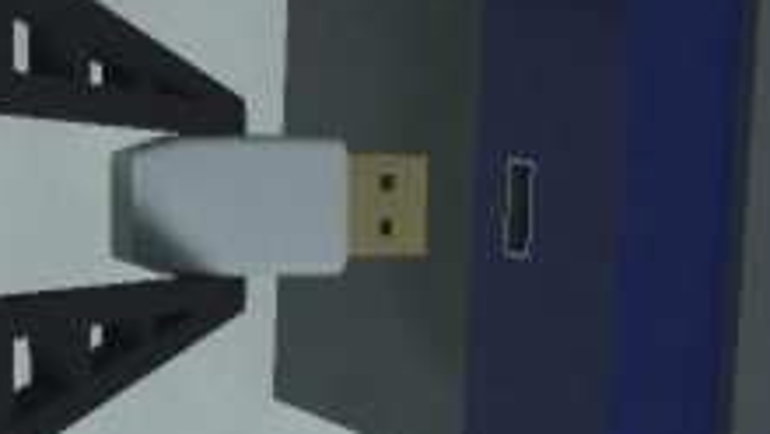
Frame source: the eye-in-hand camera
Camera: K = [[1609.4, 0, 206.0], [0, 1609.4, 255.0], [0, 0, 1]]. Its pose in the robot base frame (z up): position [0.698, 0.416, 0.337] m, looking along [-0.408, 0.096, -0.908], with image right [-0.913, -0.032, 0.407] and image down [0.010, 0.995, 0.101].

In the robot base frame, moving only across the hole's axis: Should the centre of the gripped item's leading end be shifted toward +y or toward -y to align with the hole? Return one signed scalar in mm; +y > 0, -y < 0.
2
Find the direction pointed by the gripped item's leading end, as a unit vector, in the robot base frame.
[-1.00, 0.00, 0.02]
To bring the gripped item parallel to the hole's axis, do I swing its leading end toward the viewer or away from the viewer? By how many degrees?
away, 1°
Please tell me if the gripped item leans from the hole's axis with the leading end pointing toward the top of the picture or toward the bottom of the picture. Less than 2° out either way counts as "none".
none
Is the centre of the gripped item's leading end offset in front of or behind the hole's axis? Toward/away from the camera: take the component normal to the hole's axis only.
in front
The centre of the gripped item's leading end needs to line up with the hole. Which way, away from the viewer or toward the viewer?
away
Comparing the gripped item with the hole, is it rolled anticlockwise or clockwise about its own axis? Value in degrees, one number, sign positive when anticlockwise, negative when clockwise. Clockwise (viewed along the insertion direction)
4
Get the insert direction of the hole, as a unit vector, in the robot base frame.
[-1.00, 0.00, 0.00]
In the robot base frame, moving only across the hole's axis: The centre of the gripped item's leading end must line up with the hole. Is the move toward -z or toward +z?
-z
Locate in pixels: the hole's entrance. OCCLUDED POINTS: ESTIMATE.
x=519, y=208
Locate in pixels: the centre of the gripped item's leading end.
x=418, y=205
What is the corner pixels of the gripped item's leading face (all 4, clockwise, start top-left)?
x=409, y=156, x=428, y=154, x=427, y=255, x=408, y=254
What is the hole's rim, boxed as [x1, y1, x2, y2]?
[506, 162, 531, 254]
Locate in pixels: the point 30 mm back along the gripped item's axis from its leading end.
x=188, y=205
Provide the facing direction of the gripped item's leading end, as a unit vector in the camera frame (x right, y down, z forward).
[0.92, -0.01, 0.39]
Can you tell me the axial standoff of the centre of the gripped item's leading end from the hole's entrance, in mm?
26 mm
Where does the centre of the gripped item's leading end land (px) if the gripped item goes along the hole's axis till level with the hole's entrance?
x=596, y=205
